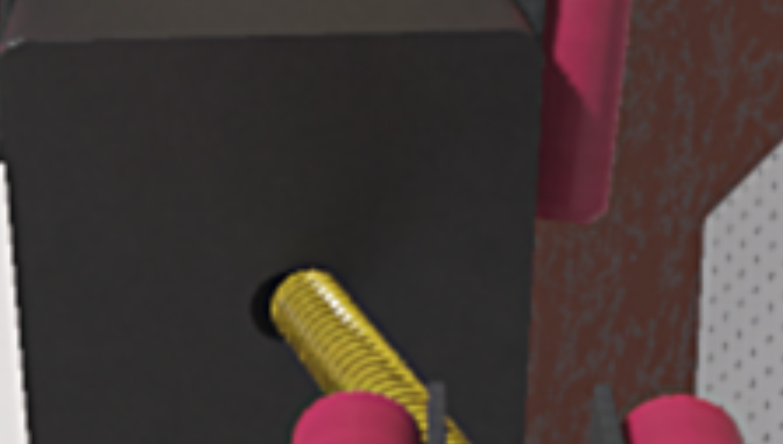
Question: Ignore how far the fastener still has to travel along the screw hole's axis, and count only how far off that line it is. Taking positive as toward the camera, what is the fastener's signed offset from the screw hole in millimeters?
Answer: +1.1 mm
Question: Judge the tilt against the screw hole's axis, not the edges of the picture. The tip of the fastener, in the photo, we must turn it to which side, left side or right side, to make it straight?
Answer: right
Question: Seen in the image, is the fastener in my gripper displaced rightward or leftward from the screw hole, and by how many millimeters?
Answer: Rightward, 1.3 mm
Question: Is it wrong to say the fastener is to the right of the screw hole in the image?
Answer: No
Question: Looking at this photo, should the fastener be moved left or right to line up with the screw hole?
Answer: It should be moved left.
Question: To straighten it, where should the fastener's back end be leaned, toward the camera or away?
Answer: It should be leaned toward the camera.
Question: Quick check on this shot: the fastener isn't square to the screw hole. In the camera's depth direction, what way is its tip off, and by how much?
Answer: Toward the camera, 3°
